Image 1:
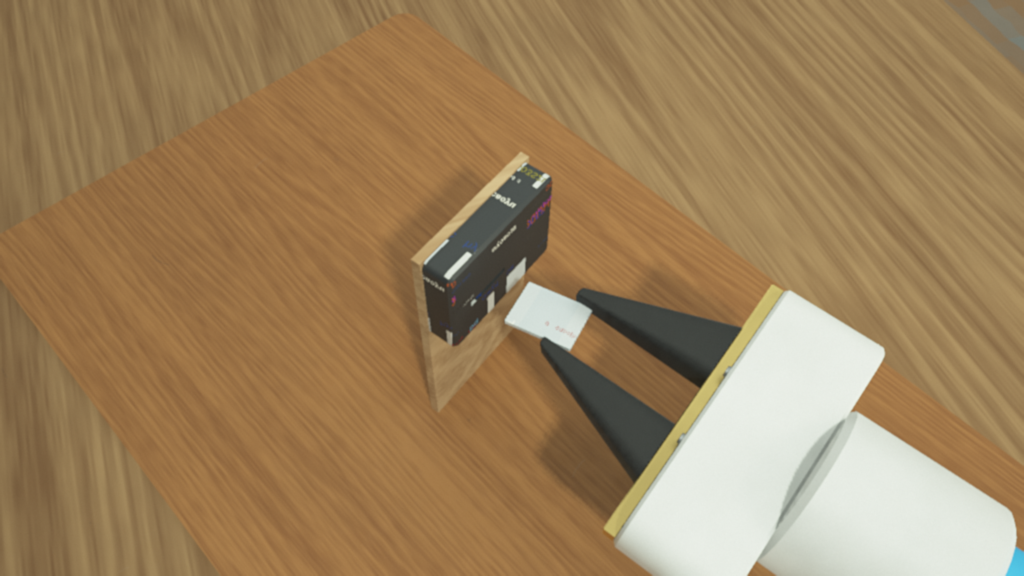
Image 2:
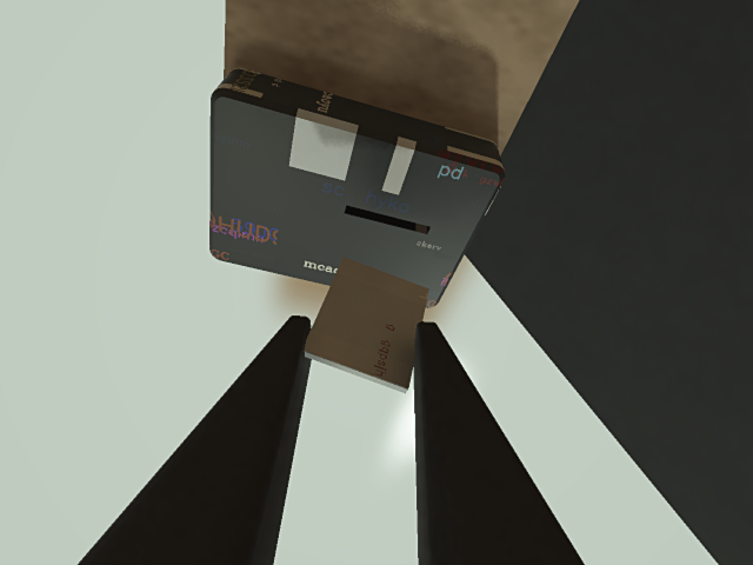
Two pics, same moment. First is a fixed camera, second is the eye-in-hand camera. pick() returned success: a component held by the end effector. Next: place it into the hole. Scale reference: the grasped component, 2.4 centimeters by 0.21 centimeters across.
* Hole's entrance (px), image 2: (387, 220)
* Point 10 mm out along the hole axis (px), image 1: (505, 297)
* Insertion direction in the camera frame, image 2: [0.06, -0.69, 0.72]
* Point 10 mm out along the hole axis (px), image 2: (386, 242)
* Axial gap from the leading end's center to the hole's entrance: 0.0175 m
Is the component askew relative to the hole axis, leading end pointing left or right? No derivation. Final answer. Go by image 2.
Right
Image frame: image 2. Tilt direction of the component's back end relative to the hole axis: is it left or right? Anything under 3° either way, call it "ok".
Left
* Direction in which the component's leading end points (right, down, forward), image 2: [0.22, -0.66, 0.72]
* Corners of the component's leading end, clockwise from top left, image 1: (528, 281), (528, 284), (504, 323), (504, 320)
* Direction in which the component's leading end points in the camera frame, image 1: [-0.89, -0.38, 0.27]
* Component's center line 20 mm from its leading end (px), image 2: (367, 330)
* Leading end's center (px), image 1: (516, 302)
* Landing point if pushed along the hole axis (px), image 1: (486, 282)
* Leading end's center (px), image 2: (385, 275)
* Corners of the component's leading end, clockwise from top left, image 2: (343, 256), (429, 288), (426, 293), (341, 261)
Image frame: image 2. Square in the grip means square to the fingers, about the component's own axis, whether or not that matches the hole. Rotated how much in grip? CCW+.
-15°
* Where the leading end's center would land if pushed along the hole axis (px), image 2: (388, 234)
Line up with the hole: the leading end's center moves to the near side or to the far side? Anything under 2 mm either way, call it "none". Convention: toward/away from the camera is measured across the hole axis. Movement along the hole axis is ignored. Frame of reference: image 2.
Near side
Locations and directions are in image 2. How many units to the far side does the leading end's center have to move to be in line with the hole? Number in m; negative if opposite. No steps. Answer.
-0.0050
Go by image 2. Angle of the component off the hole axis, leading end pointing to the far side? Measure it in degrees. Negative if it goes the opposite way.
1
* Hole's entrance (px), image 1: (488, 286)
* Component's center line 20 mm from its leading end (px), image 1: (556, 319)
